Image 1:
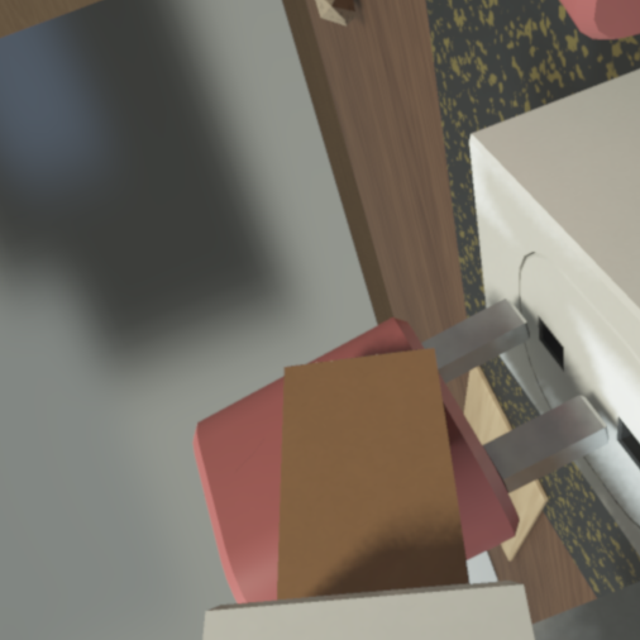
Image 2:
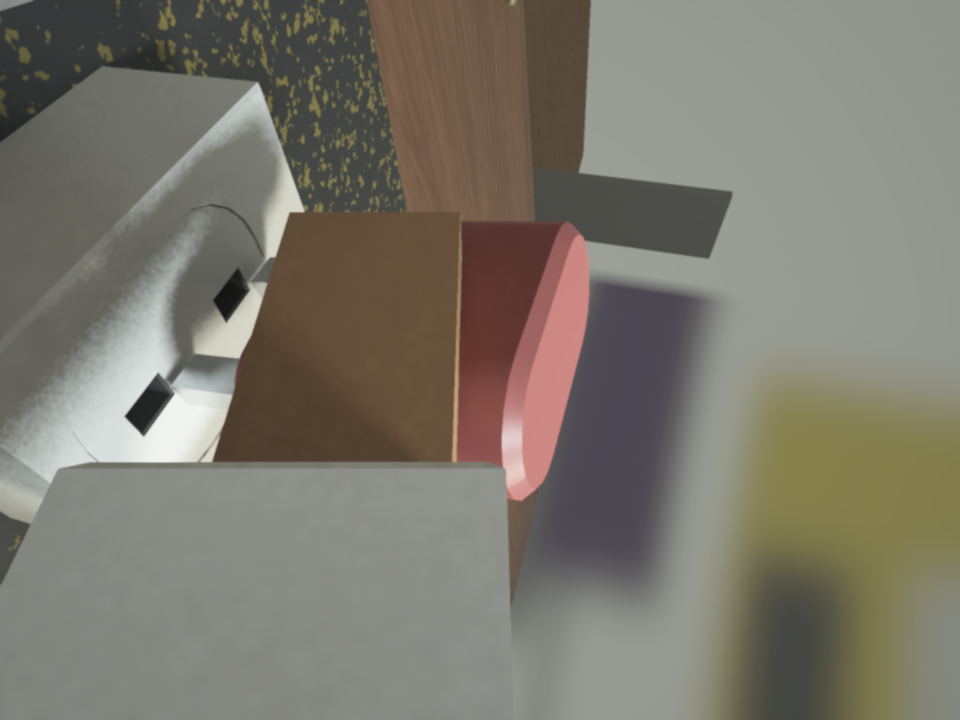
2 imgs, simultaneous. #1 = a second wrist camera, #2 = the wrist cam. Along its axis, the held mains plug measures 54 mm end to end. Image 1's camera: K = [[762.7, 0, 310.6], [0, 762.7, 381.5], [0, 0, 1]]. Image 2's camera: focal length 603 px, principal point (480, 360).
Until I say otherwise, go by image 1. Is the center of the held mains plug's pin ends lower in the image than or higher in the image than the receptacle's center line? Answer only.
Higher
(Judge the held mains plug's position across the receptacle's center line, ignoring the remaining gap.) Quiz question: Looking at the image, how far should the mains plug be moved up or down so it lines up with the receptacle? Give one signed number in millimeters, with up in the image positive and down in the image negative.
-5.4 mm
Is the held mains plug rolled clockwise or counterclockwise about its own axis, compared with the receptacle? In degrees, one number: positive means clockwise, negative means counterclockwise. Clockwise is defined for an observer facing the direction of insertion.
1.2
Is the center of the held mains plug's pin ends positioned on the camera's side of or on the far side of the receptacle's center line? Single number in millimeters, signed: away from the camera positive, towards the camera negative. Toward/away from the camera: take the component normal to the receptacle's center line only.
2.6
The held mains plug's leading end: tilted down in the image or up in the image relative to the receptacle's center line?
Up
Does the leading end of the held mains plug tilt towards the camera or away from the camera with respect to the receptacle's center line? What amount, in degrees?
7.5° towards
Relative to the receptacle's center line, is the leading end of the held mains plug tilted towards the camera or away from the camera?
Towards
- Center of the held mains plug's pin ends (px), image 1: (556, 363)
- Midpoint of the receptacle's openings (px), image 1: (589, 392)
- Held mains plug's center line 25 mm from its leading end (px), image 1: (403, 443)
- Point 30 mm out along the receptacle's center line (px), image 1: (391, 469)
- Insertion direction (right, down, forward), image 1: [0.93, -0.36, 0.02]
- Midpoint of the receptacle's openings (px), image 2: (194, 346)
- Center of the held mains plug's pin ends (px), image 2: (228, 324)
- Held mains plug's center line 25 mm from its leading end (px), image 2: (365, 336)
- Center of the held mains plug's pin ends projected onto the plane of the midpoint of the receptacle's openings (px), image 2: (218, 322)
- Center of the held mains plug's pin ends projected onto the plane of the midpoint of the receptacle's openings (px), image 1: (567, 359)
